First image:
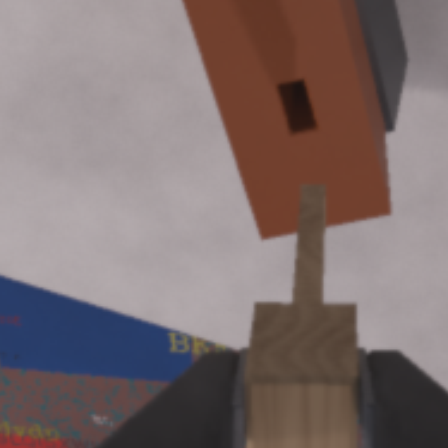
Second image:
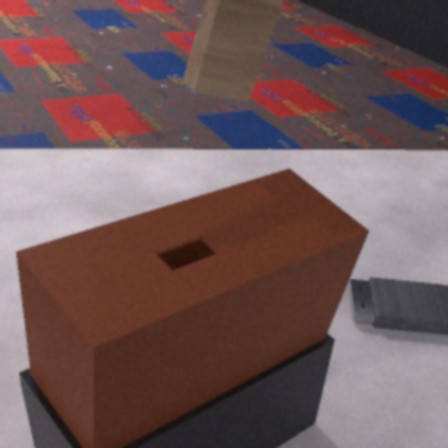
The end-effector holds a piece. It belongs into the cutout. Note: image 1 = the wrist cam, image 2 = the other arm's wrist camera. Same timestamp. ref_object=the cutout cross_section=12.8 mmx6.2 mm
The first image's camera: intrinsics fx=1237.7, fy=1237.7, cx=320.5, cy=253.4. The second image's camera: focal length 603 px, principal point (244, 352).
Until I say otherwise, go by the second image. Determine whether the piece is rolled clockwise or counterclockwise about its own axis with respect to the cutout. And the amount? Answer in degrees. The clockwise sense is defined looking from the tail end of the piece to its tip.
14° clockwise

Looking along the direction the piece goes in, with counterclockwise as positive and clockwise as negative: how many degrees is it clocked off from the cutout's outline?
-14°

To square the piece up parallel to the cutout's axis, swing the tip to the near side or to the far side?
Far side

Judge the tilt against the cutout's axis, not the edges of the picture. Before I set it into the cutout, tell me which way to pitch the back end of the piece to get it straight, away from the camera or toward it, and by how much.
Toward the camera by 6°

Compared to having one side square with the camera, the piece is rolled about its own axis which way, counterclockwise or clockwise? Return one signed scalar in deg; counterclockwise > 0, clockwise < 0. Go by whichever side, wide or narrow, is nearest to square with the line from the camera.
31

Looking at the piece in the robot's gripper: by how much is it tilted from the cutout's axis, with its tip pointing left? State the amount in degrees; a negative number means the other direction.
9

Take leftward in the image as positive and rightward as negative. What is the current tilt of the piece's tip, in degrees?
9°

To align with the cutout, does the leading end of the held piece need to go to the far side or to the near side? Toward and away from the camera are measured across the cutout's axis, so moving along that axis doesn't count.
Far side

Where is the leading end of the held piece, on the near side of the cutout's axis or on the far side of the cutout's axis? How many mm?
3.6 mm to the near side

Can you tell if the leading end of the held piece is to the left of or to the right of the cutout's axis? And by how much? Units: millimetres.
1.0 mm right

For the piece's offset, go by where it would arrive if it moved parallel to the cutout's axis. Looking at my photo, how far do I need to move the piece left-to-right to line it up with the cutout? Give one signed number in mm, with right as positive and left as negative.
-1.0 mm

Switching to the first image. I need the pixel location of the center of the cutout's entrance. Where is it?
(297, 107)

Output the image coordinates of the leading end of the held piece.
(313, 211)

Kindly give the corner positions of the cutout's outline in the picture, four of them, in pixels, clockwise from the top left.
(277, 85), (304, 80), (317, 128), (291, 134)

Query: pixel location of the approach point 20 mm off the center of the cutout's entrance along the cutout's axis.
(296, 154)

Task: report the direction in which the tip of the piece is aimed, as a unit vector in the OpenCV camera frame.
[0.02, -0.43, 0.90]

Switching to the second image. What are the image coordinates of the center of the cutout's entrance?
(187, 253)

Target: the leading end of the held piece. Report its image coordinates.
(216, 90)

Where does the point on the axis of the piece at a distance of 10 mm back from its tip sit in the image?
(234, 33)

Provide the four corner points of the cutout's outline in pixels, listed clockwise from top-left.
(157, 253), (201, 237), (216, 252), (172, 269)

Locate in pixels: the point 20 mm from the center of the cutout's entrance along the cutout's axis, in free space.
(198, 178)

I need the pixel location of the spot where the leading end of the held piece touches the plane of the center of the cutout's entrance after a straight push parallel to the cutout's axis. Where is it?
(190, 263)

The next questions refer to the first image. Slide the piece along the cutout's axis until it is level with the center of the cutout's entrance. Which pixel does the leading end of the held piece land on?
(314, 110)

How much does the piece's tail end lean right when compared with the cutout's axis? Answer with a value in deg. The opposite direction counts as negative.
-1
